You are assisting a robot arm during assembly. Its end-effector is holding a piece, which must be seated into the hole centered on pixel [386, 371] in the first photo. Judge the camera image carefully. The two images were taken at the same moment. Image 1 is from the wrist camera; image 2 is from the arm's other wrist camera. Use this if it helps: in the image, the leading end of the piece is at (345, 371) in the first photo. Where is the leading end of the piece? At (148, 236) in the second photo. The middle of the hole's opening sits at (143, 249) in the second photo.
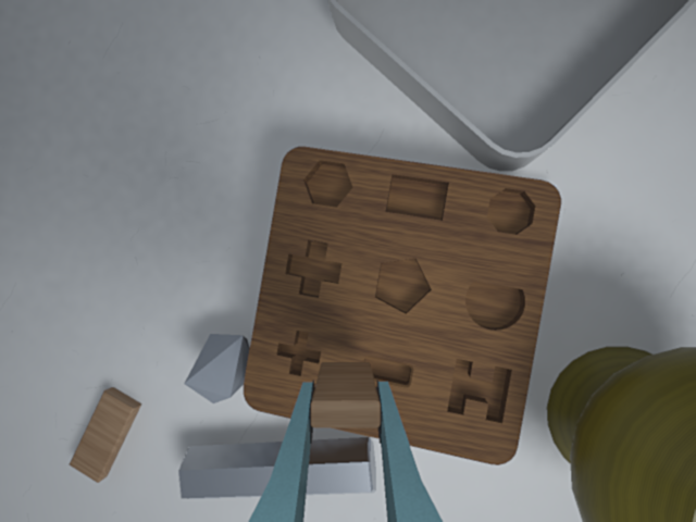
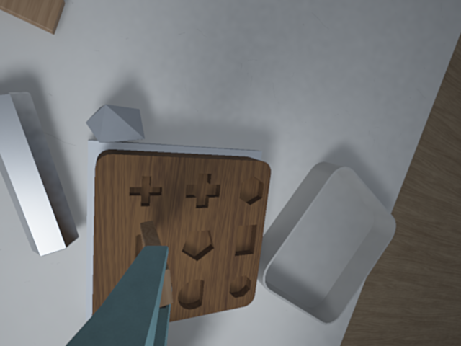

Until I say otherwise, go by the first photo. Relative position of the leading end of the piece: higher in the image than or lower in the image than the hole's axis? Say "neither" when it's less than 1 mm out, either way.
higher
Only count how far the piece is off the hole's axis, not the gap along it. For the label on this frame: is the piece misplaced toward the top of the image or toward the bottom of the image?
Top
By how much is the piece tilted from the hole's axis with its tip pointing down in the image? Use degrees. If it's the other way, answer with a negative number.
-1
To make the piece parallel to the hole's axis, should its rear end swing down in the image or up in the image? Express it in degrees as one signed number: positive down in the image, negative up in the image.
-1
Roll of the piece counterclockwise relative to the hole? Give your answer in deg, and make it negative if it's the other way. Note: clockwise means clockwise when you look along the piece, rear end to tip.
10
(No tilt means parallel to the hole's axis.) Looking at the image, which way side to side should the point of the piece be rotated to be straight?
Right
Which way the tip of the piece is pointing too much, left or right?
It points too much to the left.
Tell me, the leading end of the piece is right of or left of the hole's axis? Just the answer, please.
left
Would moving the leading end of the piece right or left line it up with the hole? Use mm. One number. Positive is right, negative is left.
19
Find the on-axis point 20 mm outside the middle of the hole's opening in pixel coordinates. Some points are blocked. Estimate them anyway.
(384, 382)
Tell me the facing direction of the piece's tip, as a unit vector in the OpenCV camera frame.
[-0.01, 0.00, 1.00]
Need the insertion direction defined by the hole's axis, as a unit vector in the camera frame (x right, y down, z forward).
[0.13, 0.01, 0.99]
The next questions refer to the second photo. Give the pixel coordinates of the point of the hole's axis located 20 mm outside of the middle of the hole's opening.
(146, 261)
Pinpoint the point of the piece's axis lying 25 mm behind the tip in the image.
(153, 256)
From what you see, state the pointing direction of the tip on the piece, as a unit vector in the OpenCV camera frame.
[-0.40, -0.33, 0.86]
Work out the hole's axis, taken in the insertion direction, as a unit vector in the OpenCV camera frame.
[-0.41, -0.20, 0.89]
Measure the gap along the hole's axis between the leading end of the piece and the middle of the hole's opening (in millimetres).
19
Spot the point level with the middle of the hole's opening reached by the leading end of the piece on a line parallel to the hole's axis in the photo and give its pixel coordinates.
(145, 226)
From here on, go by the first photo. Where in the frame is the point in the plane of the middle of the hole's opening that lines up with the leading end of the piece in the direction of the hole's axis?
(350, 362)
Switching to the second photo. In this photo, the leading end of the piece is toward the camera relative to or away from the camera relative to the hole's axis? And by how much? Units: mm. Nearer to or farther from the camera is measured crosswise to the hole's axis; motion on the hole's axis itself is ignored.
19 mm toward
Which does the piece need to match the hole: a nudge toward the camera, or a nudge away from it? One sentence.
It needs a nudge away from the camera.
